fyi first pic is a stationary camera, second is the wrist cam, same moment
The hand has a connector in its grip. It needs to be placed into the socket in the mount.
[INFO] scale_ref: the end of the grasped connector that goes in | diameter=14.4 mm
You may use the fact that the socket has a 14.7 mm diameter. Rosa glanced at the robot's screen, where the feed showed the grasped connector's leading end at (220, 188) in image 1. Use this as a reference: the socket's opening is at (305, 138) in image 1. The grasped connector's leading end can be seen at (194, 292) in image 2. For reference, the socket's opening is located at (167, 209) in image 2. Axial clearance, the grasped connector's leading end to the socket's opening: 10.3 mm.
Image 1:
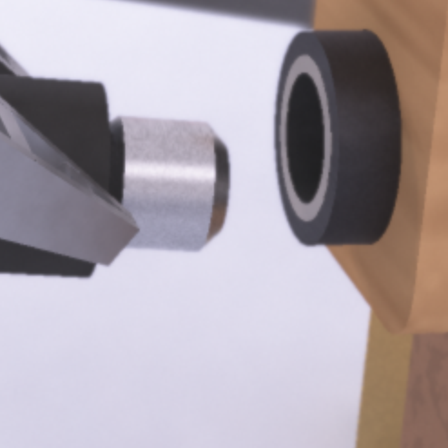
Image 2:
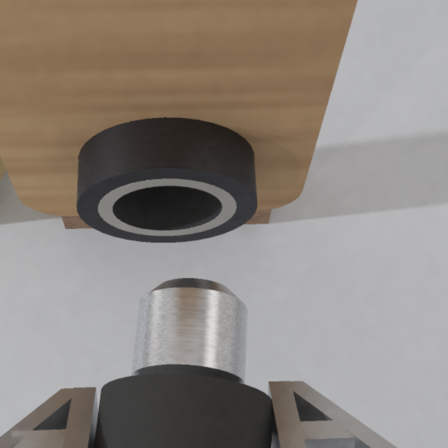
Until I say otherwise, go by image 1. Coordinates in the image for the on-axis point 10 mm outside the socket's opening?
(218, 139)
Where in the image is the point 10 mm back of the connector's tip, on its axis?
(130, 182)
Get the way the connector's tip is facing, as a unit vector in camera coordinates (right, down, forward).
[0.96, 0.06, 0.26]
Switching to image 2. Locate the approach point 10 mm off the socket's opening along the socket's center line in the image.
(168, 280)
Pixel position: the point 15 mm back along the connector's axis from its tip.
(186, 406)
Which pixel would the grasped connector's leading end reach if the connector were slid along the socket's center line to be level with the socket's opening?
(192, 221)
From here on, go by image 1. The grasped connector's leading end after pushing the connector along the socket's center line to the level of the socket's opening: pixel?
(309, 185)
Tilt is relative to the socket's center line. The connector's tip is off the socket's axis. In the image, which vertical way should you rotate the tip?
Up
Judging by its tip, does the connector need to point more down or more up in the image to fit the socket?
up
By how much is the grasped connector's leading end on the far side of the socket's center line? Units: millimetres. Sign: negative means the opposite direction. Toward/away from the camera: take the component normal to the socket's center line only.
-1.4
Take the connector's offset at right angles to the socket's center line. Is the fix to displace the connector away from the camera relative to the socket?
Yes
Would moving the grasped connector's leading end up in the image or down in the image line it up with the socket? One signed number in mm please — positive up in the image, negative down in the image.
5.3
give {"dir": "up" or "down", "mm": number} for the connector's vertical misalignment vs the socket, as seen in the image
{"dir": "down", "mm": 5.3}
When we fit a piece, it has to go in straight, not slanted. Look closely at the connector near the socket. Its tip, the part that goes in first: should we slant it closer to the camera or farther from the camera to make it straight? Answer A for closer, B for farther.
B
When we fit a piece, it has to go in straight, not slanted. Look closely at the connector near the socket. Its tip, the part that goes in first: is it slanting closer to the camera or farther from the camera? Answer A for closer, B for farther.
A
